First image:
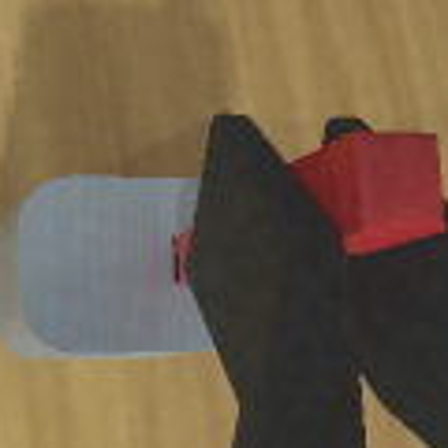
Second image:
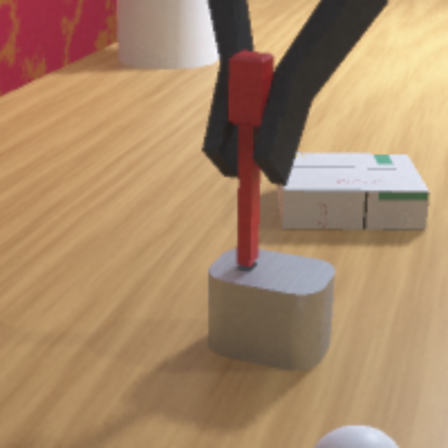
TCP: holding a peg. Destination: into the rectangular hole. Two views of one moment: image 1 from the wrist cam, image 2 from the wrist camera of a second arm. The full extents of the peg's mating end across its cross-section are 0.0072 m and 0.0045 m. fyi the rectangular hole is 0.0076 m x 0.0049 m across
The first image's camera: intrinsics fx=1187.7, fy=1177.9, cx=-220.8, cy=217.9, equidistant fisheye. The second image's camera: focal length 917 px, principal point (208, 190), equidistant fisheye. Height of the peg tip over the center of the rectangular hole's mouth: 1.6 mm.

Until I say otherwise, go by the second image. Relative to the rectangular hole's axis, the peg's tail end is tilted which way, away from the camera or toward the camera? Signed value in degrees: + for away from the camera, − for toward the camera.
0
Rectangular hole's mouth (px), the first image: (188, 258)
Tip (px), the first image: (191, 258)
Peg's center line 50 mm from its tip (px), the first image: (338, 204)
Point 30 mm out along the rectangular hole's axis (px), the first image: (264, 231)
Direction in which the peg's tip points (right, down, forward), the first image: [0.00, 0.15, 0.99]
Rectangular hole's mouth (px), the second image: (247, 266)
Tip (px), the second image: (247, 261)
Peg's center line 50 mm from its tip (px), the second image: (251, 106)
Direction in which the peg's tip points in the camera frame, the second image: [-0.01, 0.94, 0.35]
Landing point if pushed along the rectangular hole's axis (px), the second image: (247, 266)
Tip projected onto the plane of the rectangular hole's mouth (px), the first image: (188, 259)
